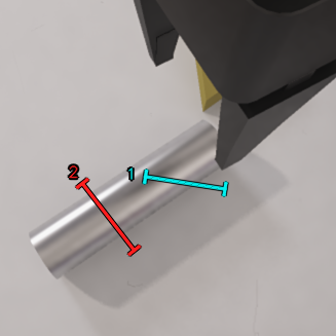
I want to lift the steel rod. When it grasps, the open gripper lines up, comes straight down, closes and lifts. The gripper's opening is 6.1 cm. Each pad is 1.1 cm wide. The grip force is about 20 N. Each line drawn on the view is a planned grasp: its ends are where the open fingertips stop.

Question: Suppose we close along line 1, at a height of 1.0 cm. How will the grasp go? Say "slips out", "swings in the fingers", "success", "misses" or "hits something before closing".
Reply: hits something before closing
